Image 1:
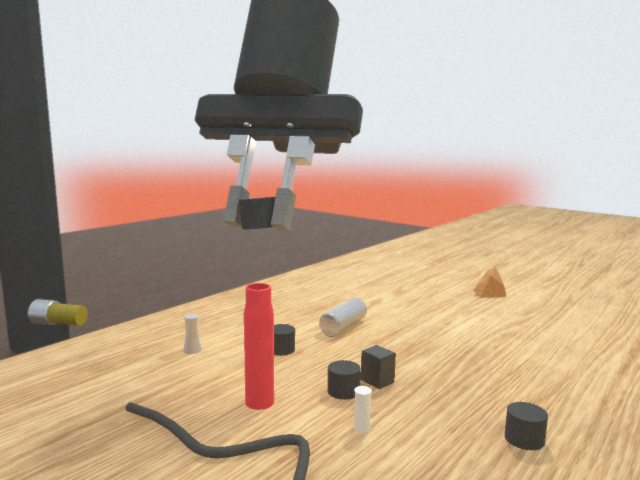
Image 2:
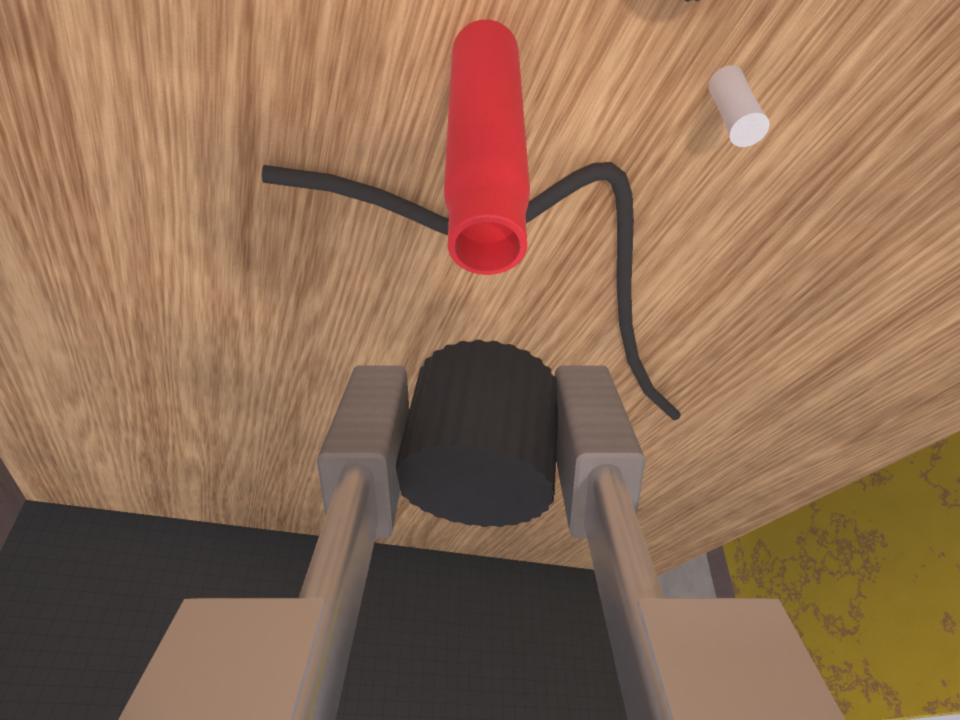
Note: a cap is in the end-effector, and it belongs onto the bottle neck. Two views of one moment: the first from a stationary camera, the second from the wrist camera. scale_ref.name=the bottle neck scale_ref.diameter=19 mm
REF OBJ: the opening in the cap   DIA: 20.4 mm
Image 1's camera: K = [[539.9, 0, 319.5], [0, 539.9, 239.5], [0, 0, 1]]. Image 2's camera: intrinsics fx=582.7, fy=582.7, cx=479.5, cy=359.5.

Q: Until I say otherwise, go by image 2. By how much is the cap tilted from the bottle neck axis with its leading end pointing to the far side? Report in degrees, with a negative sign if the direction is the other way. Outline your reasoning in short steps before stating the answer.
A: Leading end at (488, 388)
20 mm back along its center line: (473, 483)
If it were straight, that would be at (489, 489)
The difference has a component of 4.2 px to the near side
At about 2.57 px/mm, that's 4.2 / 2.57 = 1.6 mm
Its back end leans asin(1.6 / 20) = 5° that way, so its leading end points to the far side
=> 5

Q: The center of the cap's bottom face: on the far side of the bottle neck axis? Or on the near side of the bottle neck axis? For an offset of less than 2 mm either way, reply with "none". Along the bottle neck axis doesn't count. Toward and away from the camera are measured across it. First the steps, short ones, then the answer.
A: Image 2: leading end at (488, 388), bottle neck at (487, 247)
Image 1: leading end at (260, 227), bottle neck at (258, 286)
Let g be the gap along the axis, d the offset away from image 2's camera, and s the offset to the right in image 2
s ≈ -0.2 mm
In image 2 it looks 25.7 mm out along the axis: 0.68 g + 0.74 d = 25.7
In image 1 it looks 42.7 mm out along the axis: 0.95 g - 0.27 d - 0.12 s = 42.7
Solving: g = 43.4 mm, d = -5.2 mm
=> Near side

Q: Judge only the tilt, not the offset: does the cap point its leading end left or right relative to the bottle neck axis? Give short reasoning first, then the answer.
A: Leading end at (488, 388)
20 mm back along its center line: (473, 483)
If it were straight, that would be at (489, 489)
The difference has a component of 15.0 px left
At about 6.08 px/mm, that's 15.0 / 6.08 = 2.5 mm
Its back end leans asin(2.5 / 20) = 7° that way, so its leading end points right
=> Right

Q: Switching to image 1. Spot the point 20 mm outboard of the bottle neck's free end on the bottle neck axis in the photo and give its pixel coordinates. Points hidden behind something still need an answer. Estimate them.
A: (258, 260)

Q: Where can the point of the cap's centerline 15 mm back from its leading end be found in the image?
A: (258, 206)

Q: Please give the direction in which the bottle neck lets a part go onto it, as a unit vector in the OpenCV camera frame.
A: [-0.01, 0.98, 0.22]

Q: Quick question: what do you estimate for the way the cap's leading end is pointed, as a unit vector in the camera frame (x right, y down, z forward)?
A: [0.08, 0.99, 0.10]

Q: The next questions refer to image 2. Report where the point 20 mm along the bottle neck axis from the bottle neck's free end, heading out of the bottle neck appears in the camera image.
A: (488, 311)

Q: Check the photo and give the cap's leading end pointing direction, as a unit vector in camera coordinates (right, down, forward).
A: [0.12, -0.75, 0.65]

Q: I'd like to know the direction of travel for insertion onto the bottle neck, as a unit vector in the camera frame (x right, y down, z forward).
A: [0.00, -0.80, 0.60]

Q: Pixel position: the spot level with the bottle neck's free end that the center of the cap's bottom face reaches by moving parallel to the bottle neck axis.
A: (486, 231)

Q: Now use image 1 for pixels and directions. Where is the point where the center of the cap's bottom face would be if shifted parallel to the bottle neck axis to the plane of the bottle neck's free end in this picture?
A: (260, 284)
